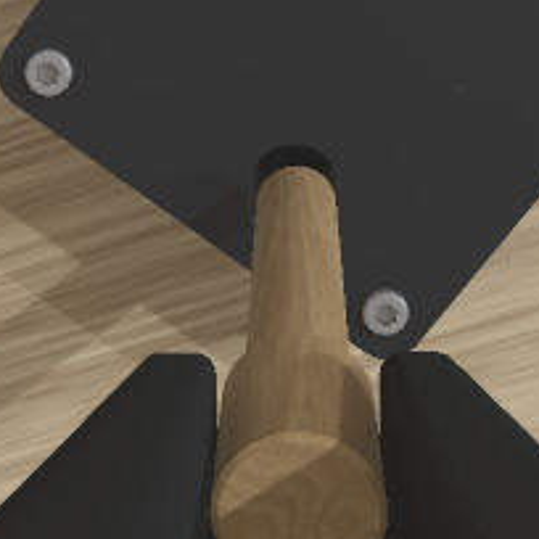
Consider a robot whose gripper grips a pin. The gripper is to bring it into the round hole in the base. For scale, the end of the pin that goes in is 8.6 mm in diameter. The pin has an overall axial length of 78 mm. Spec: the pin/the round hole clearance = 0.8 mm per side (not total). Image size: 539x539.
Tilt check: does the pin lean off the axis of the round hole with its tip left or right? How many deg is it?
0 degrees
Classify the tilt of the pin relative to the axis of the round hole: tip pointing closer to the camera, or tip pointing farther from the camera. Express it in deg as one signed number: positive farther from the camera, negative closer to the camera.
0
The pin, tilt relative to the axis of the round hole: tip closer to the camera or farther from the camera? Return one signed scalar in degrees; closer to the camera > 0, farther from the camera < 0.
0
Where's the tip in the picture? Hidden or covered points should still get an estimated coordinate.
(296, 204)
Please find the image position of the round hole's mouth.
(293, 188)
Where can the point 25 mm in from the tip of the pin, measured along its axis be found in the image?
(296, 274)
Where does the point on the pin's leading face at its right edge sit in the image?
(335, 203)
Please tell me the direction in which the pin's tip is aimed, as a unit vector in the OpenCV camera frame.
[0.09, -0.29, 0.95]
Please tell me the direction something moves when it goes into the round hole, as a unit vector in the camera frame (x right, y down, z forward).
[0.09, -0.29, 0.95]
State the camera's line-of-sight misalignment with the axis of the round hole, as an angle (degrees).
15
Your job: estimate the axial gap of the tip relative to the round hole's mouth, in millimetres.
7
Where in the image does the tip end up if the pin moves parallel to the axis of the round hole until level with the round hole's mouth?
(295, 187)
